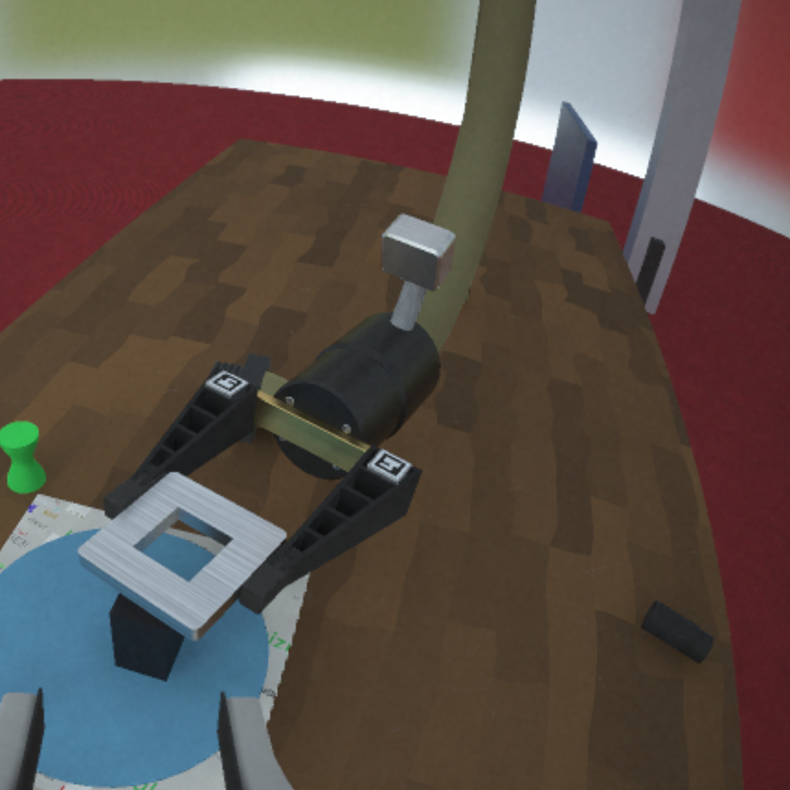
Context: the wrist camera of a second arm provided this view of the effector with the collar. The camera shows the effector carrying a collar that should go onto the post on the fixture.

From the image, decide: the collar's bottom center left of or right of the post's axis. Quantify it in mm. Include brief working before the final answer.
Bottom at (183, 555), post at (148, 598)
Gap along the axis ≈ 10.5 mm
Pushed straight on, it lands at (183, 570)
Its miss has a component of 34.7 px right
Scale that way ≈ 2.33 px/mm
Offset = 34.7 / 2.33 = 14.9 mm
=> 14.9 mm right
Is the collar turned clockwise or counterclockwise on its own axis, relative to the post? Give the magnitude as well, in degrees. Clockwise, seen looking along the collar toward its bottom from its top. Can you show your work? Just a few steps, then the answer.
Across its bottom, its midline runs from (127, 521) to (244, 592)
Matched to the post, that would run from (113, 537) to (256, 573)
So it's rolled about 21° clockwise
=> 21° clockwise
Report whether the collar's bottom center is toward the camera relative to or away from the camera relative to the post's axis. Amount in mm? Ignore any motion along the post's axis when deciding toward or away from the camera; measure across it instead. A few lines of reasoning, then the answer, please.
Bottom at (183, 555), post at (148, 598)
Gap along the axis ≈ 10.5 mm
Pushed straight on, it lands at (183, 570)
Its miss has a component of 27.5 px away from the camera
Scale that way ≈ 1.83 px/mm
Offset = 27.5 / 1.83 = 15.0 mm
=> 15.0 mm away
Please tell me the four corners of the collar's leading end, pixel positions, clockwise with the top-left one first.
(76, 563), (173, 482), (287, 546), (195, 643)
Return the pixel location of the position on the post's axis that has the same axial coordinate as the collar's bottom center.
(147, 583)
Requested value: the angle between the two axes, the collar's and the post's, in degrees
1
